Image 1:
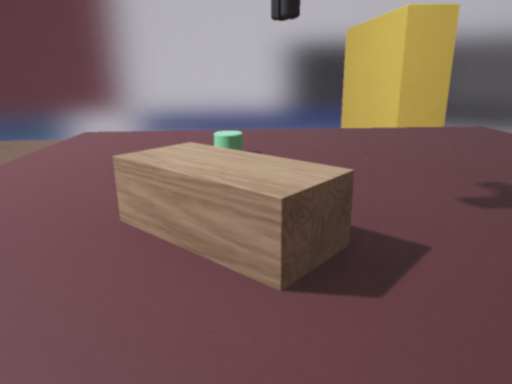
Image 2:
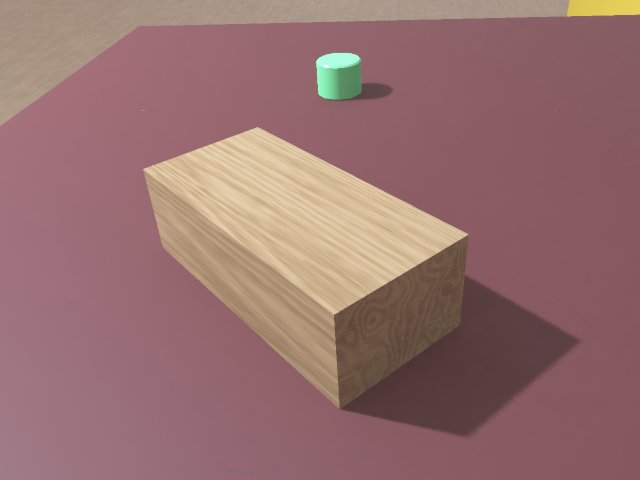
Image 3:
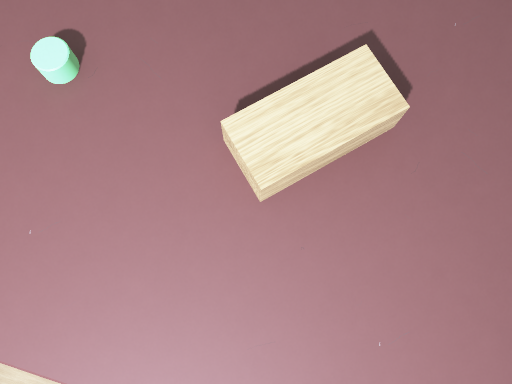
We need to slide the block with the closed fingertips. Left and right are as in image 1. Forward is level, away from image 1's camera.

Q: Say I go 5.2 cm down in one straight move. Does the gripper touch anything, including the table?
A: No.
